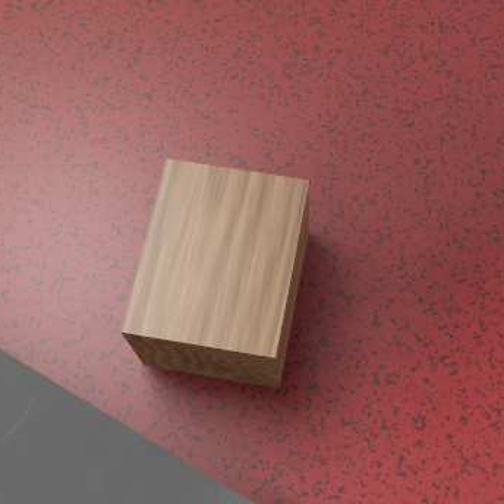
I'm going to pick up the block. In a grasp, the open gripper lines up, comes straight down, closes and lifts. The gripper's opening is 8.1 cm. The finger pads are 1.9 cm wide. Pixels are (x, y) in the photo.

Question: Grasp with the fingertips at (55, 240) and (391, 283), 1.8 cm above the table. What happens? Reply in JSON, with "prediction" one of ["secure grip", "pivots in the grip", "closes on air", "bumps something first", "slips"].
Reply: {"prediction": "secure grip"}
